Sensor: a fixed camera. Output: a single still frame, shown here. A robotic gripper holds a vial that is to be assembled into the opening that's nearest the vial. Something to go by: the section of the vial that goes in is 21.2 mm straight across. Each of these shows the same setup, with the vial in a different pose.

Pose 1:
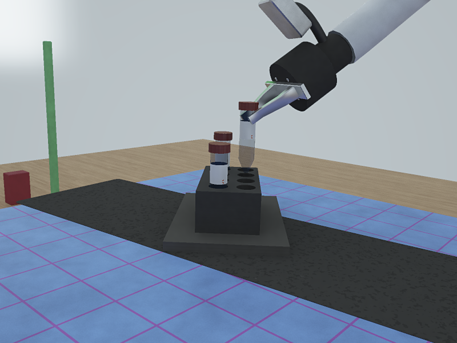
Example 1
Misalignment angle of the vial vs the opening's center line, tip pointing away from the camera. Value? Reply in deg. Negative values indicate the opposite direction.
0
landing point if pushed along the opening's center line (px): (245, 175)

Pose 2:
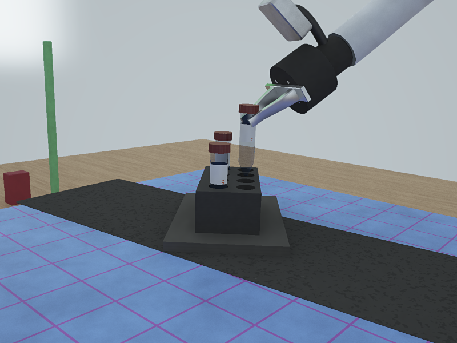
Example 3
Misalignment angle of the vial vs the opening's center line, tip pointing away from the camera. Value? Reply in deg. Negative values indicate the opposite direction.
+1
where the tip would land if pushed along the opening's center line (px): (245, 175)

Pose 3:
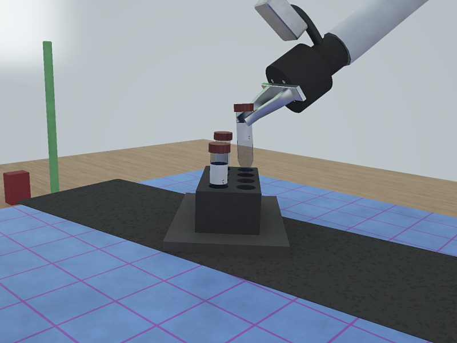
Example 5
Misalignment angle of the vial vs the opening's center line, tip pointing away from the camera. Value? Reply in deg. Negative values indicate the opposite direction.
-3
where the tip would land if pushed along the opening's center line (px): (246, 175)

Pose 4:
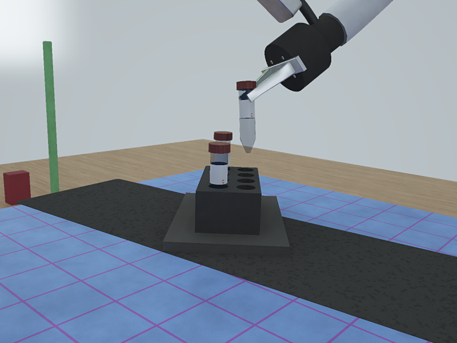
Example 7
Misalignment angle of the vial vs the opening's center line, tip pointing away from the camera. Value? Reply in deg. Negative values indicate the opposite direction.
-8
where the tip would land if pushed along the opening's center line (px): (247, 175)

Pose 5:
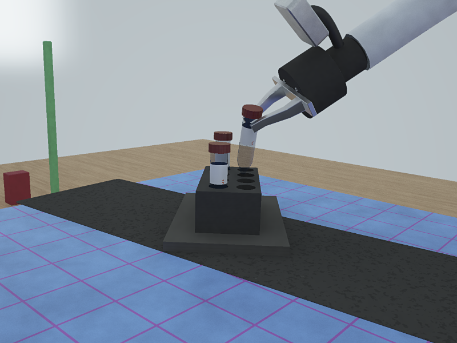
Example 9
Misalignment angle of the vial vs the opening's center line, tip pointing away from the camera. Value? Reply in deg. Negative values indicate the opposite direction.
+15
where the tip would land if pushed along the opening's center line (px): (242, 174)

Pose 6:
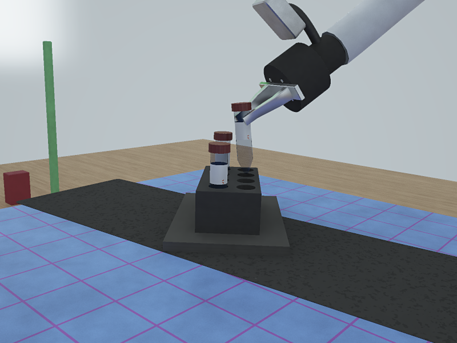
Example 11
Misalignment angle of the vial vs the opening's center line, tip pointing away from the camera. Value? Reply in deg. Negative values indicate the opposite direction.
0
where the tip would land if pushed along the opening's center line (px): (246, 175)

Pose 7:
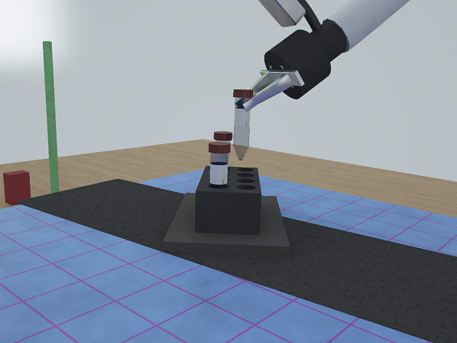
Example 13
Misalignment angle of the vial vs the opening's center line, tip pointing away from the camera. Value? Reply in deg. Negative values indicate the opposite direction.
0
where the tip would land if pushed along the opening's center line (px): (240, 173)

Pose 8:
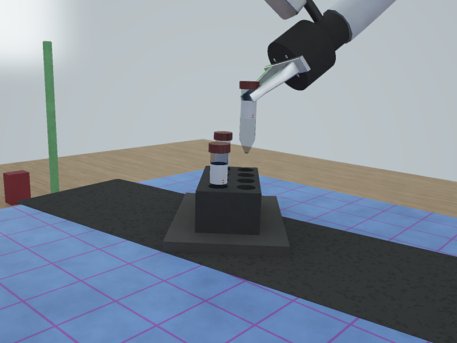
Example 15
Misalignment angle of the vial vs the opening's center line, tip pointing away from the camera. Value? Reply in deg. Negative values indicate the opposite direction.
0
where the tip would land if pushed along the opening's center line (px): (245, 174)
